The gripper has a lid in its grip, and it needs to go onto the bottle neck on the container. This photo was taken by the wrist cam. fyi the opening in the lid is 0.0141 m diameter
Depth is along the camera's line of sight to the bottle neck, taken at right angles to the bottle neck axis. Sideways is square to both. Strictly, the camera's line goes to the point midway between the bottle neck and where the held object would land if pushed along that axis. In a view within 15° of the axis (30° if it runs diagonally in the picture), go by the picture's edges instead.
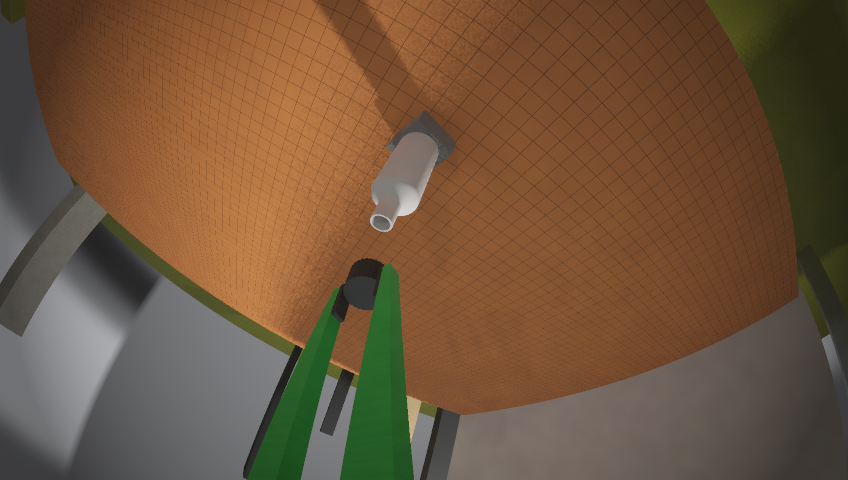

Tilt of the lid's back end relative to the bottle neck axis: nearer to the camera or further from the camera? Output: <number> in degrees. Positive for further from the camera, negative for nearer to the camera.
-20
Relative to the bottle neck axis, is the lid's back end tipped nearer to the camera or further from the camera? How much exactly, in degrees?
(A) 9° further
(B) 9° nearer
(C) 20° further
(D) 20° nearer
D
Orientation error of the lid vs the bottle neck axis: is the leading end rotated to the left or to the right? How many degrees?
5° left
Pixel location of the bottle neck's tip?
[380, 223]
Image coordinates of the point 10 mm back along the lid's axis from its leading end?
[366, 288]
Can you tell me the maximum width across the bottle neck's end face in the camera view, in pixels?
24
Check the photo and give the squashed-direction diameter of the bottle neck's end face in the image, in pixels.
16
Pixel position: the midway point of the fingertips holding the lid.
[365, 280]
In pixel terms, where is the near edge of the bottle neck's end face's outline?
[384, 215]
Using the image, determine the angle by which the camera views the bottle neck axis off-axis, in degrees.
47
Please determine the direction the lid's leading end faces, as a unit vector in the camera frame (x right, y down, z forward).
[0.00, -0.51, 0.86]
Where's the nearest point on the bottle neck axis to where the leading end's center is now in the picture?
[358, 269]
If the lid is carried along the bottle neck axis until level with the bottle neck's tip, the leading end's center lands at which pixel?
[390, 228]
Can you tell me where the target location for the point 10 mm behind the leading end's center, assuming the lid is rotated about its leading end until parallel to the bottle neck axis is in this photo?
[362, 291]
